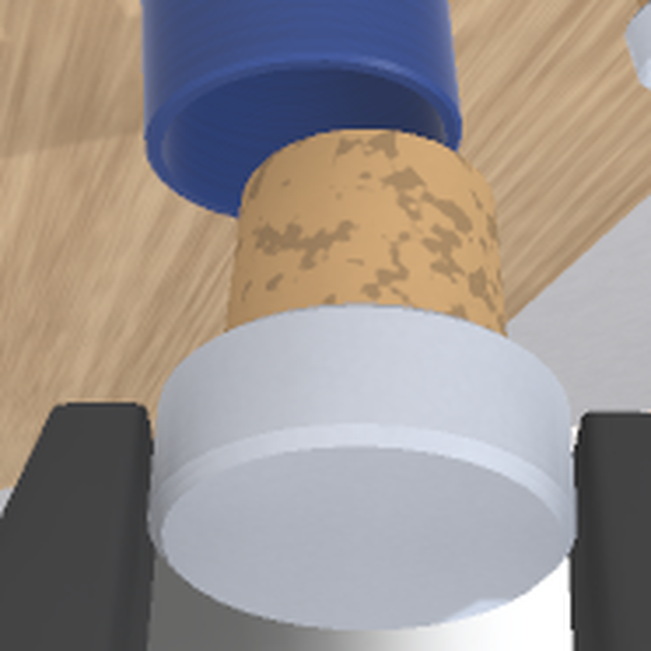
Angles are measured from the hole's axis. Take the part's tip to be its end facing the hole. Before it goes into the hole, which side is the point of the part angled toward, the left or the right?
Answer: It's angled toward the right.

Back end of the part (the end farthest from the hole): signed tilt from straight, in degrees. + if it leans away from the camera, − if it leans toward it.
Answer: -9°

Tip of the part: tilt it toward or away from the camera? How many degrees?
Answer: Toward, 9°

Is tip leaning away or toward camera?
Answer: away

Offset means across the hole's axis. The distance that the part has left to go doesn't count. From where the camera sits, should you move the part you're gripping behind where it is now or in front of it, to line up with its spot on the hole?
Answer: In front

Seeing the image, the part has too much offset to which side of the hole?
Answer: The right

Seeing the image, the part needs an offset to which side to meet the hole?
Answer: The left
